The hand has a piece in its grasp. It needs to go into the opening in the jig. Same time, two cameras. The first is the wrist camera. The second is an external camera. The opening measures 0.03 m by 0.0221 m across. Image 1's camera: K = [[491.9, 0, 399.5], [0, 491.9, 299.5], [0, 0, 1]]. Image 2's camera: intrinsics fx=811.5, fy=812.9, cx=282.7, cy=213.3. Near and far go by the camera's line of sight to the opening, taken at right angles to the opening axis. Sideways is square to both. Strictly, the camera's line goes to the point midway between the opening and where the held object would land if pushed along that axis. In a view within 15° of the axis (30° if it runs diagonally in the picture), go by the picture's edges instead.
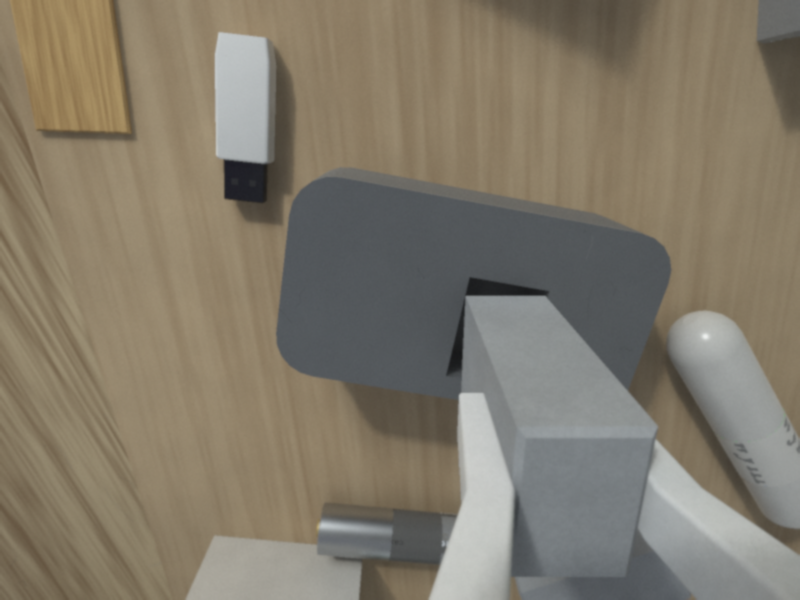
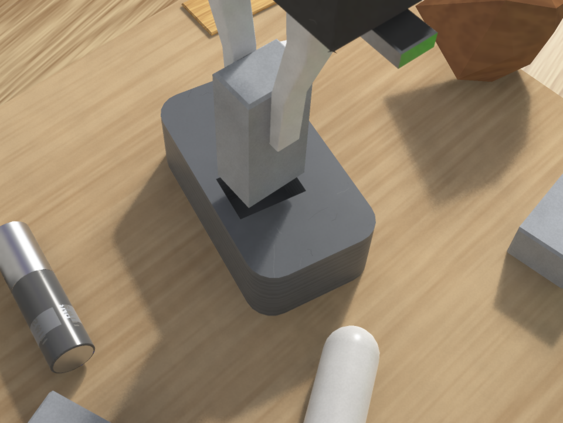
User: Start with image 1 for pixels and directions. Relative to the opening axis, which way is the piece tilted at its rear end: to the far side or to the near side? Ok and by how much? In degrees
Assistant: 0.1° to the near side
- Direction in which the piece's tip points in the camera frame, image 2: [-0.03, 0.55, 0.83]
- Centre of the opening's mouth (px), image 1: [496, 334]
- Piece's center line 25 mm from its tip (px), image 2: [261, 135]
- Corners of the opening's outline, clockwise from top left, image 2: [215, 179], [280, 152], [306, 190], [240, 219]

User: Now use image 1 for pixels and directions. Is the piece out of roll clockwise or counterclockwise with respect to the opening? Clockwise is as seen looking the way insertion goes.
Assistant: Counterclockwise

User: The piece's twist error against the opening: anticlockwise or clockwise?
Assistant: The twist error is anticlockwise.
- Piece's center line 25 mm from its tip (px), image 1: [523, 393]
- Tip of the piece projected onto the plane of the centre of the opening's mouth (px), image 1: [496, 334]
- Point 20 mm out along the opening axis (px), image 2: [261, 155]
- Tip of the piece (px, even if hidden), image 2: [261, 175]
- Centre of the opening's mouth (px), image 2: [260, 185]
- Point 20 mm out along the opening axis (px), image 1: [511, 368]
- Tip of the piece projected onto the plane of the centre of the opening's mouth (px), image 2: [260, 185]
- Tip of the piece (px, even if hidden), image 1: [500, 344]

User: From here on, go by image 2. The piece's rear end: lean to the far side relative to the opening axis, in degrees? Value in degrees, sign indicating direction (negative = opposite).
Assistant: +0.2

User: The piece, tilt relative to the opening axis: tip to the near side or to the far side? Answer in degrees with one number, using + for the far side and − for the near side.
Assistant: -0.2
